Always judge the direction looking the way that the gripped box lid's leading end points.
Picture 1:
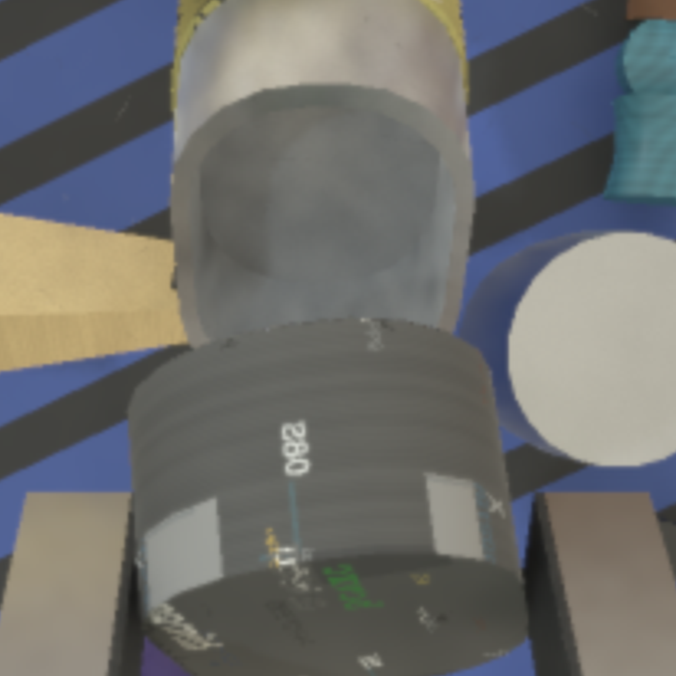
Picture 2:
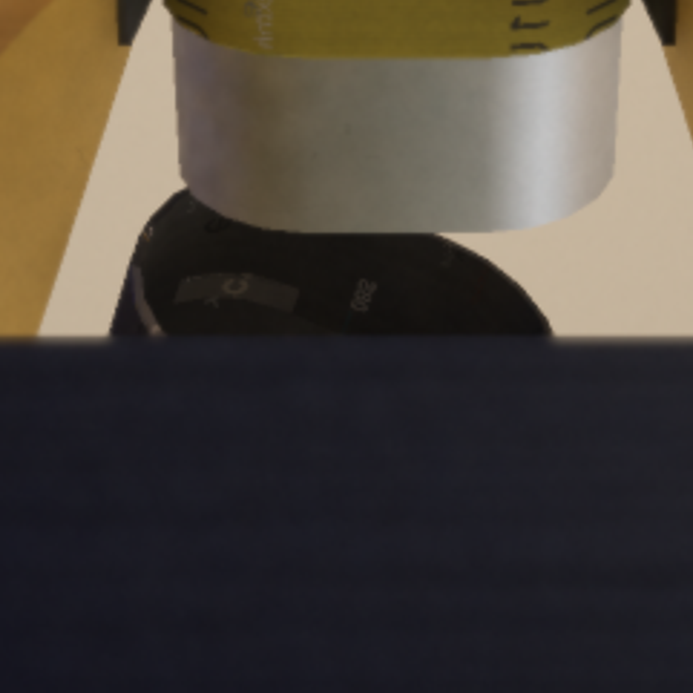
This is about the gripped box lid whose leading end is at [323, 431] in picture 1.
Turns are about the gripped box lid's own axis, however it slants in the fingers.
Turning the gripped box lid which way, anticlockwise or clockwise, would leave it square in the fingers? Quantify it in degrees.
11° clockwise
